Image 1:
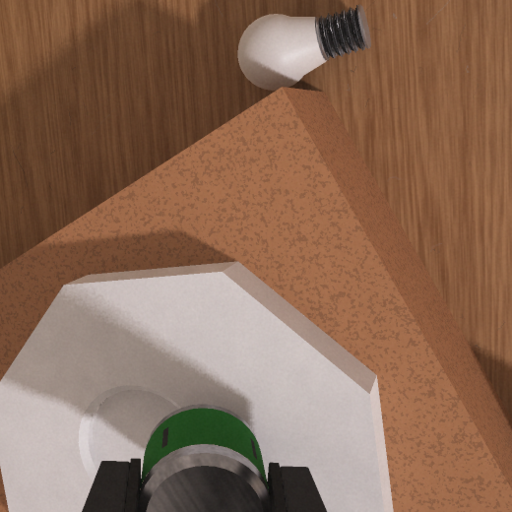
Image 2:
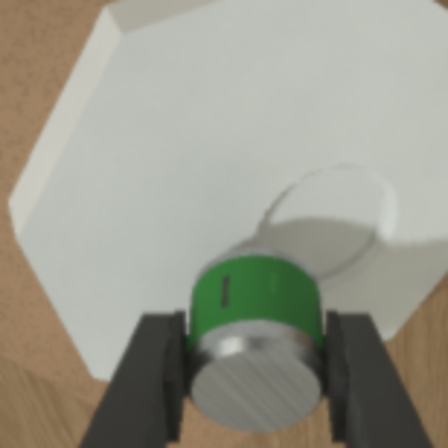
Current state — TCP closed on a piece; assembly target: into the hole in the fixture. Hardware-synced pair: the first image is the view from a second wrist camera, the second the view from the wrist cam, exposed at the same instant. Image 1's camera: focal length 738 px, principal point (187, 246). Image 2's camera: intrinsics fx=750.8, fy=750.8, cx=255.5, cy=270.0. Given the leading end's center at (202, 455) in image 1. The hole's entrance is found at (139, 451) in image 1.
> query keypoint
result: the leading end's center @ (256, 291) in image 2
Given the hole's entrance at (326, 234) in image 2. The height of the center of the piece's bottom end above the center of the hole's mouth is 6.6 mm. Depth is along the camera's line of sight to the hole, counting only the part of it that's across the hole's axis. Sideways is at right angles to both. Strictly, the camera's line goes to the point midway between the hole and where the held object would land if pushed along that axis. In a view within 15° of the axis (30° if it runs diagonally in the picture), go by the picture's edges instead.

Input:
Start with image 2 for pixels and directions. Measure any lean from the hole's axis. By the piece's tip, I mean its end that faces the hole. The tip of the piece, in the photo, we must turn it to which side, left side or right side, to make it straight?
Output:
left

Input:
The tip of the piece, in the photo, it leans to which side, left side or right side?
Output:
right

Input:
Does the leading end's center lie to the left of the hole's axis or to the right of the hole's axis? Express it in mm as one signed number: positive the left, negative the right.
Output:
21.5

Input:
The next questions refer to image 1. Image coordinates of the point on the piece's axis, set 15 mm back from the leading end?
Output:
(203, 484)

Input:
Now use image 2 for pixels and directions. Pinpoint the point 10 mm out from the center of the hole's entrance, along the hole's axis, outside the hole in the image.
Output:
(344, 258)

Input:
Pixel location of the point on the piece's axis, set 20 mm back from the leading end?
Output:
(256, 354)

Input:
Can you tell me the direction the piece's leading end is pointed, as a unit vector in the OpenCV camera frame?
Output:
[0.00, -0.66, 0.75]

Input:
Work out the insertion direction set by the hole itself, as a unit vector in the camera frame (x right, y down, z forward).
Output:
[-0.36, -0.62, 0.70]

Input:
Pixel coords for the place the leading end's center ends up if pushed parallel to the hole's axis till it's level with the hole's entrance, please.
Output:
(246, 273)

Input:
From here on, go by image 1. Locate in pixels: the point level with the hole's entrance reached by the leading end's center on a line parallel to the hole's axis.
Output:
(210, 444)
